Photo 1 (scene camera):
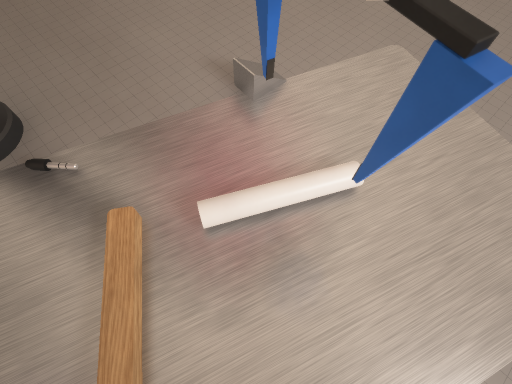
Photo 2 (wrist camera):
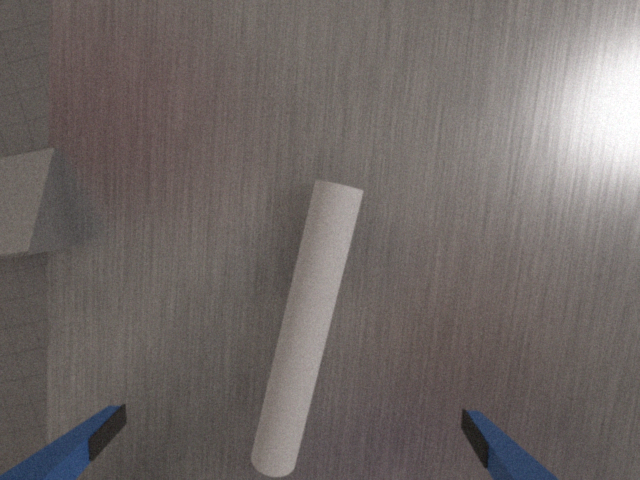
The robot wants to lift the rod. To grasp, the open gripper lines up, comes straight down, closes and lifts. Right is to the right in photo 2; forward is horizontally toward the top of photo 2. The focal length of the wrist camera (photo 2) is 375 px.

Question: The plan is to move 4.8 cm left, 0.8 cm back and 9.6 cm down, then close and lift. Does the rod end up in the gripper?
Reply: No.

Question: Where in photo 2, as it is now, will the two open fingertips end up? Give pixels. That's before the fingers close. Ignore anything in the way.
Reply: (133, 328) and (311, 329)
